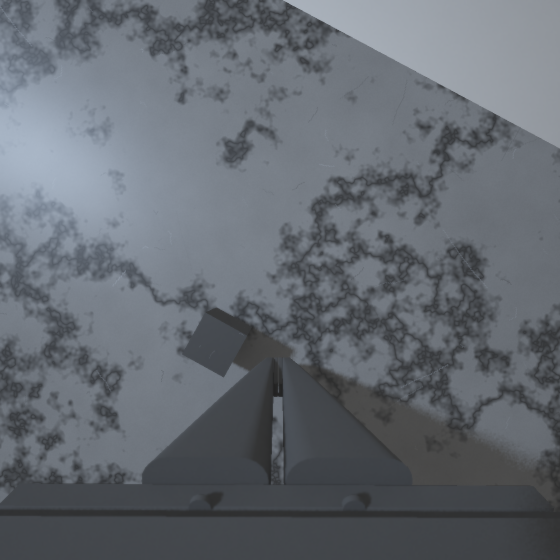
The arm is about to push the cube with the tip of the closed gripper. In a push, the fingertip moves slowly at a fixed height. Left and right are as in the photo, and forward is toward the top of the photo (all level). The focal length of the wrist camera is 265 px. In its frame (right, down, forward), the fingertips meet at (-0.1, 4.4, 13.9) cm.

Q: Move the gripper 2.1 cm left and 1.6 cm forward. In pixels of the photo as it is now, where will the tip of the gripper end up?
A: (238, 333)

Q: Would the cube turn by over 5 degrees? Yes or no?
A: Yes
